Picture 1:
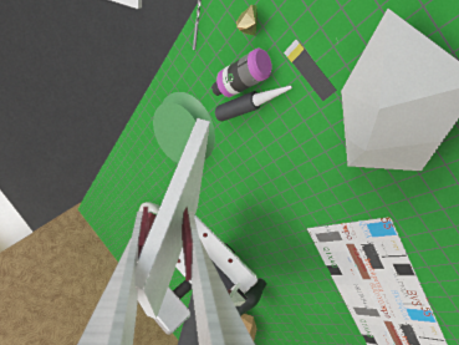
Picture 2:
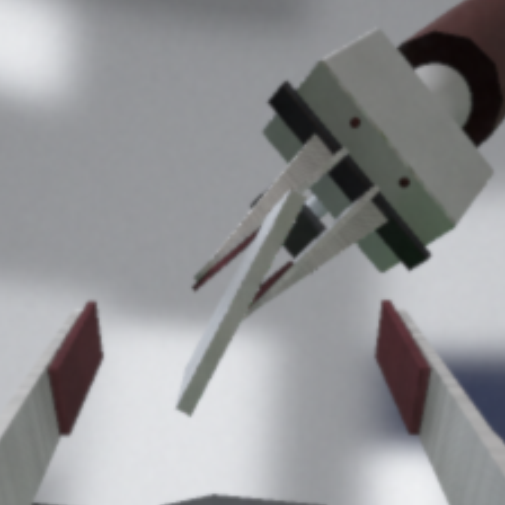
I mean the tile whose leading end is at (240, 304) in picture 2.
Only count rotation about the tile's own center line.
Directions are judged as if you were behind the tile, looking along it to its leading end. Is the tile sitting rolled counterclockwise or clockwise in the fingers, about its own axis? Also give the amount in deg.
21 degrees clockwise

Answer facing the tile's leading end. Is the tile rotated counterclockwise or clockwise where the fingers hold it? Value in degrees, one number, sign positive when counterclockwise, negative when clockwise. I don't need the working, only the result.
21

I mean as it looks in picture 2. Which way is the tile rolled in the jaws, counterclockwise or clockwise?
counterclockwise

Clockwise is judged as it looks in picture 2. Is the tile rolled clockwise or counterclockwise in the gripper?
counterclockwise
